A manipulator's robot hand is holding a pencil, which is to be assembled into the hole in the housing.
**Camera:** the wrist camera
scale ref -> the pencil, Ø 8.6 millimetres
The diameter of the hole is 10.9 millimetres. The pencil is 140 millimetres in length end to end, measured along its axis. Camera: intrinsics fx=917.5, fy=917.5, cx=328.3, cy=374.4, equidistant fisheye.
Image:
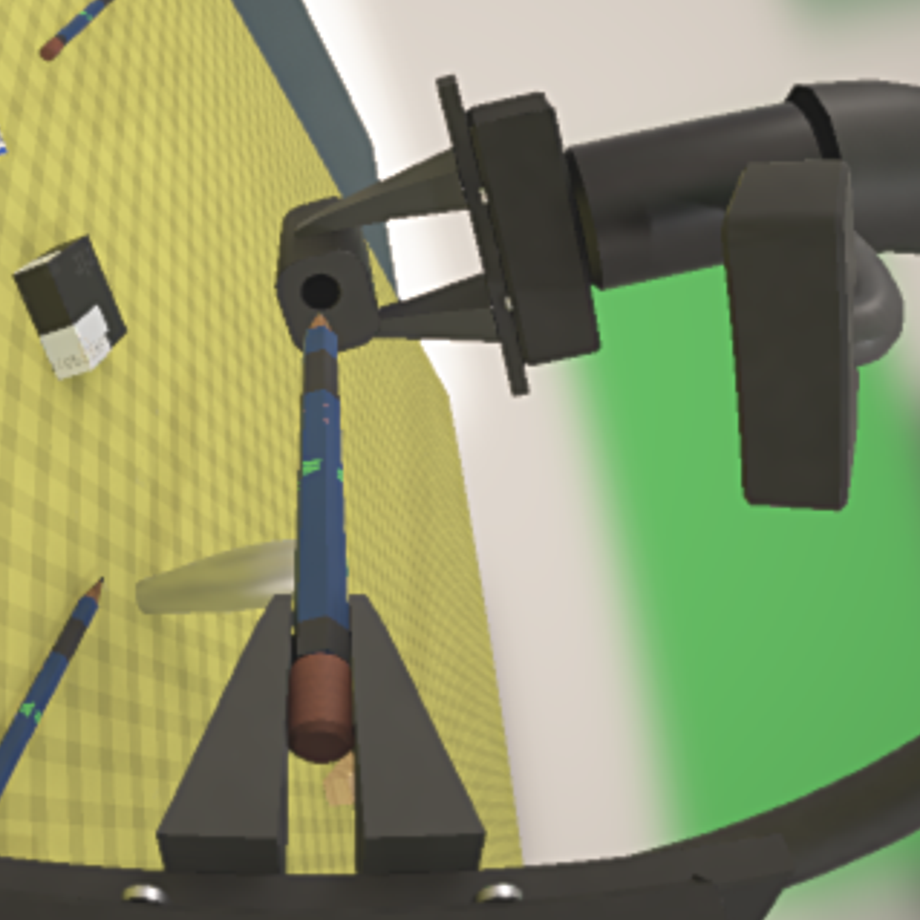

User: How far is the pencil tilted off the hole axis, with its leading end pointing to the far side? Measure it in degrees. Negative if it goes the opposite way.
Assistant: 0

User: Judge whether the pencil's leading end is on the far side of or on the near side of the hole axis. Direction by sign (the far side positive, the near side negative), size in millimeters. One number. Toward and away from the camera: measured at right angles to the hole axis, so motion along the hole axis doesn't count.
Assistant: -4.4

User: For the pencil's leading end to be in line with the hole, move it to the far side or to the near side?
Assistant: Far side
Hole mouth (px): (320, 292)
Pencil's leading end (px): (319, 313)
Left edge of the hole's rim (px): (301, 293)
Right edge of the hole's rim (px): (339, 292)
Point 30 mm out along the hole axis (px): (321, 335)
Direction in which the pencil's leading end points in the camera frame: [-0.01, -0.44, 0.90]
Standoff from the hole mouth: 26.1 mm
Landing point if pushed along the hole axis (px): (319, 278)
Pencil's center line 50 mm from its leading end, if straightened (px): (321, 406)
